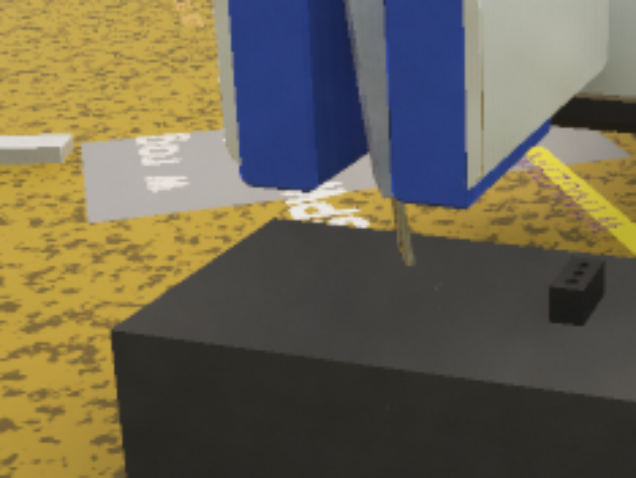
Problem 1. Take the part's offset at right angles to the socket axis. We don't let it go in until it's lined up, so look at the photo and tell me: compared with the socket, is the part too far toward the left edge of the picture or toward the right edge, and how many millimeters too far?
Toward the left edge, 18.9 mm
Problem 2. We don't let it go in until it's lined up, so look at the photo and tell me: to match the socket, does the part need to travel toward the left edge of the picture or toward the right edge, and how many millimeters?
Toward the right edge, 18.9 mm
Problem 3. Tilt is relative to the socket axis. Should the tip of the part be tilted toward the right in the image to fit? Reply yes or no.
no
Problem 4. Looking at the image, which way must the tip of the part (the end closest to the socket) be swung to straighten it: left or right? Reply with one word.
left
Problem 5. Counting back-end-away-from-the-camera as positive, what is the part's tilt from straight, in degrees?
4.2 degrees
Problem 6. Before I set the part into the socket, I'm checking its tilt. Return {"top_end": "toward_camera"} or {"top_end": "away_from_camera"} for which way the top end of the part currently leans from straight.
{"top_end": "away_from_camera"}
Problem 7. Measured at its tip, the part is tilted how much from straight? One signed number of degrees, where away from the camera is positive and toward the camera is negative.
-4.2°
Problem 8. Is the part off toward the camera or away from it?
toward
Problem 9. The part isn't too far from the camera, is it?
No, it isn't.
